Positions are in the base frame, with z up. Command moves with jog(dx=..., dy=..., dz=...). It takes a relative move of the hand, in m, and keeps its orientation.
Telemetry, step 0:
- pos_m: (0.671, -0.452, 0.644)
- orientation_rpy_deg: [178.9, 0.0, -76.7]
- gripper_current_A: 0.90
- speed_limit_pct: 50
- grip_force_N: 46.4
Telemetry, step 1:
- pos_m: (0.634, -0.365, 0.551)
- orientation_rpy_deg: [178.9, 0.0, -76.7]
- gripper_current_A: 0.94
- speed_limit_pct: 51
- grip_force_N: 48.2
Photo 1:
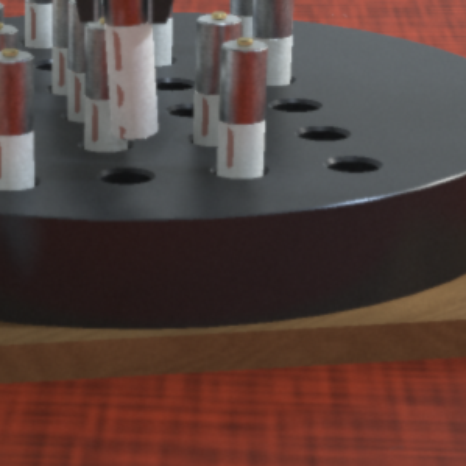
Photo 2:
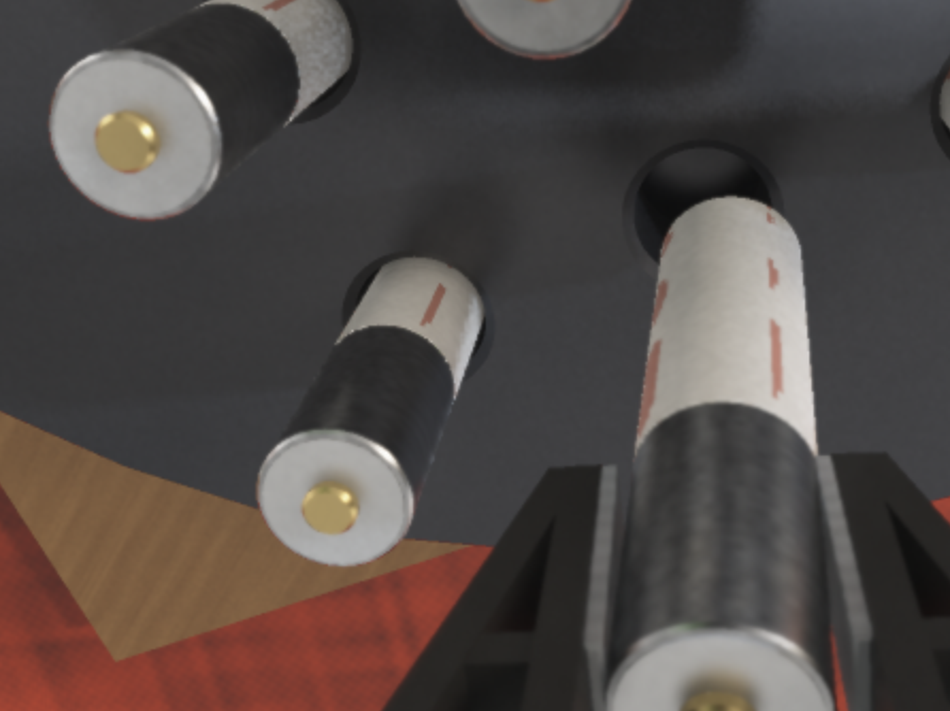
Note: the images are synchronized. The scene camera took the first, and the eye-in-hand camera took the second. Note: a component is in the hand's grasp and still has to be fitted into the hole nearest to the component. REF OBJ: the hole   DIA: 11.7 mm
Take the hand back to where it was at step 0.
jog(dx=0.037, dy=-0.087, dz=0.093)

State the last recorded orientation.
[178.9, 0.0, -76.7]
